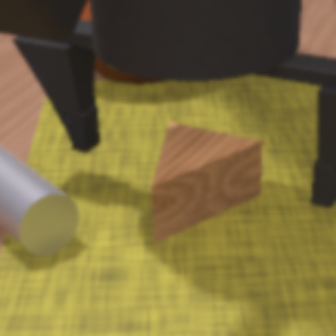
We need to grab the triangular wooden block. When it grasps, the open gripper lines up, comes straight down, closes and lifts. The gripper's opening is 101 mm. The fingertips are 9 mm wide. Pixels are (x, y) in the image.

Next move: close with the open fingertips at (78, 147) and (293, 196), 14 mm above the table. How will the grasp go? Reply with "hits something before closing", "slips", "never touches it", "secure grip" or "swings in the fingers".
secure grip
